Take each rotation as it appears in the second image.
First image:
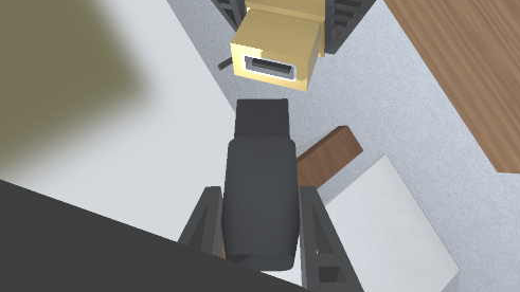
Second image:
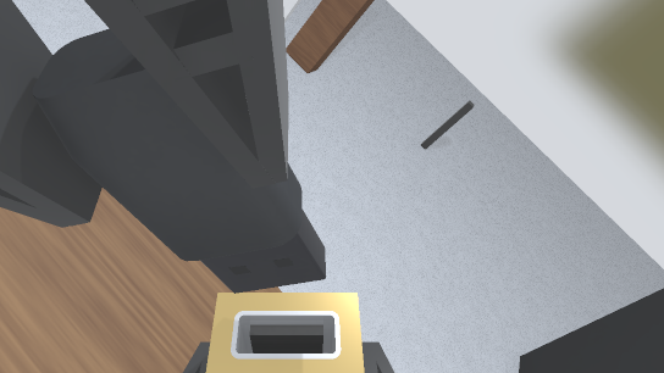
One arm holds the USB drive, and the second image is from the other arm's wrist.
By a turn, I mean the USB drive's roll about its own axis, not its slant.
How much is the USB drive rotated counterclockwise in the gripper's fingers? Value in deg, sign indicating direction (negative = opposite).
0
